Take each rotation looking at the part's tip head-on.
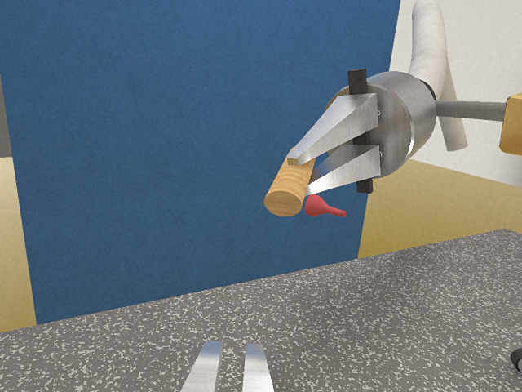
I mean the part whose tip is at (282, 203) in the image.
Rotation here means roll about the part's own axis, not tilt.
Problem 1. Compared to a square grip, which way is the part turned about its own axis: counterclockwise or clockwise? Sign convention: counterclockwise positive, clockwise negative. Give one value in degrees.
-12
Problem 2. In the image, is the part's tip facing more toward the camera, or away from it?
toward
